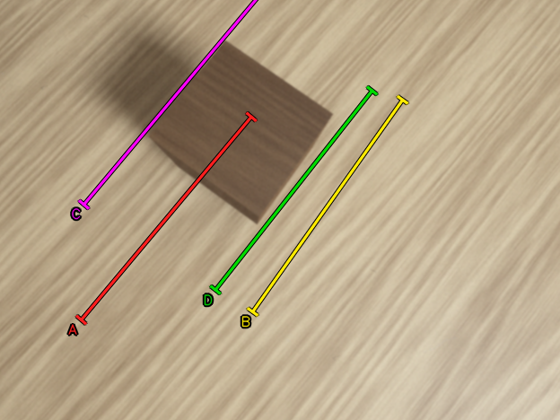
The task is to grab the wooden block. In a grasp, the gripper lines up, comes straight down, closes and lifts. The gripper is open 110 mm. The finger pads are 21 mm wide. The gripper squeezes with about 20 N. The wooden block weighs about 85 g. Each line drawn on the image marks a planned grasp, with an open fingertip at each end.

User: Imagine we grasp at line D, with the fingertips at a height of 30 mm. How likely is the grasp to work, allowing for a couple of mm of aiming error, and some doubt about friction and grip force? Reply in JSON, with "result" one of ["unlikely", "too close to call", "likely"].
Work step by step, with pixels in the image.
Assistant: Open fingertips: [215, 289] and [372, 90]
Way in: clear.
The fingers overlap it by 33 mm from their tips.
Width at the pads: 45 mm
Once gripped, the pads press on it head-on.
Weight: about 85 g
Center of mass: [243, 145], 24 mm horizontally from the middle of where it's gripped
The pads can hold that.
Answer: {"result": "likely"}
